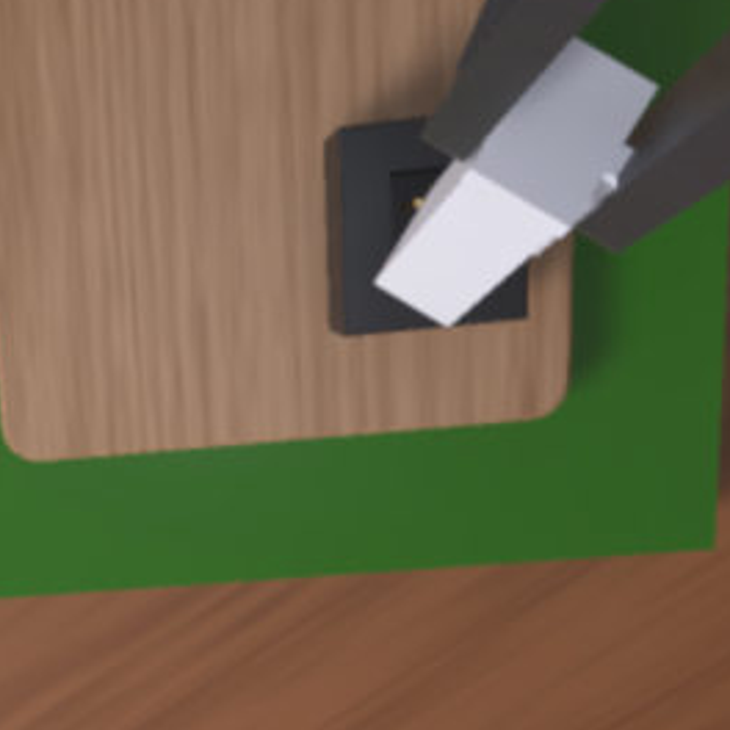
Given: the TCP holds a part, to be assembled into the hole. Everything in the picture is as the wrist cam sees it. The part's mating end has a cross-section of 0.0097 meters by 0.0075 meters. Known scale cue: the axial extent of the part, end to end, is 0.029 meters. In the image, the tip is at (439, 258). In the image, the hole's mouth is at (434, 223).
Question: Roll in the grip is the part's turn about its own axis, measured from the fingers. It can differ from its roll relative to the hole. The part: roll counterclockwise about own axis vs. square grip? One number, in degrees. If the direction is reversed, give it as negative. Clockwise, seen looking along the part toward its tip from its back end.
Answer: 0
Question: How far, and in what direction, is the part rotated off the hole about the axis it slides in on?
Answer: 36 degrees clockwise
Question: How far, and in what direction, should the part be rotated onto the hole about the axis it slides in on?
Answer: 36 degrees counterclockwise
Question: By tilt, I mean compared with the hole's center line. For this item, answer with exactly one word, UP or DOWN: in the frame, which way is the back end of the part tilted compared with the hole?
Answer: UP
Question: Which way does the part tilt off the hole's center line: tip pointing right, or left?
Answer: Left
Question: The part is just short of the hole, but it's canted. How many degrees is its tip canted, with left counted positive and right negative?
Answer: +7°
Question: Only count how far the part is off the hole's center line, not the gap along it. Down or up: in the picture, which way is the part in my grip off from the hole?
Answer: down
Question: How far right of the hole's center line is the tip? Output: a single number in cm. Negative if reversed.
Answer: -0.17
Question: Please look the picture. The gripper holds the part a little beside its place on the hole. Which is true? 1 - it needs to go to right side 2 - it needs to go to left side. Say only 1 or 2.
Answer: 1
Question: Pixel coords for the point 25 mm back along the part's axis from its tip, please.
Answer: (542, 149)
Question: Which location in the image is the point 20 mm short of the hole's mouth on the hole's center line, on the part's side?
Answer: (470, 216)
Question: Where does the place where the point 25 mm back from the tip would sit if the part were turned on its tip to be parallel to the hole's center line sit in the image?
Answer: (493, 255)
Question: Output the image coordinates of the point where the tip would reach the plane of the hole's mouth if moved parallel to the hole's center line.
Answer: (413, 259)
